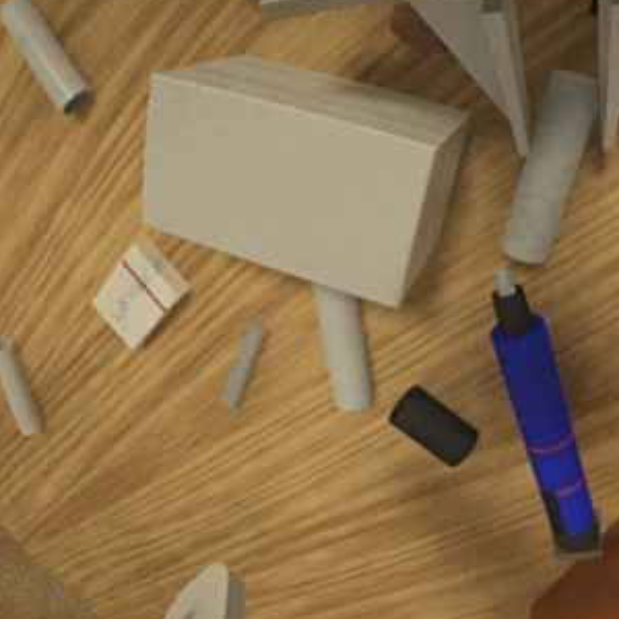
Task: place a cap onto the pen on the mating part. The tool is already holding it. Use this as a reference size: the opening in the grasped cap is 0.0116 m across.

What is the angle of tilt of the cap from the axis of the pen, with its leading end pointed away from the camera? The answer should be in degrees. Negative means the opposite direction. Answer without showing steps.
8

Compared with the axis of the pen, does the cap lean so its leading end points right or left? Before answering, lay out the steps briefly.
Leading end at [523, 251]
50 mm back along its center line: [578, 80]
If it were straight, that would be at [476, 77]
The difference has a component of 95.9 px right
At about 3.89 px/mm, that's 95.9 / 3.89 = 24.7 mm
Its back end leans asin(24.7 / 50) = 30° that way, so its leading end points left
Final answer: Left

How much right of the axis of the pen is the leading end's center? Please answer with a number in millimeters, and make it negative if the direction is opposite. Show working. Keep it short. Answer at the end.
Leading end at [523, 251], pen at [500, 267]
Gap along the axis ≈ 3.4 mm
Pushed straight on, it lands at [526, 262]
Its miss has a component of 26.3 px right
Scale that way ≈ 3.52 px/mm
Offset = 26.3 / 3.52 = 7.5 mm
Final answer: 7.5

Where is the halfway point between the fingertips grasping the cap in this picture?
[566, 139]

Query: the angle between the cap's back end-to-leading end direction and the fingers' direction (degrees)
45

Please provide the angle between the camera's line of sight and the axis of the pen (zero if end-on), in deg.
69
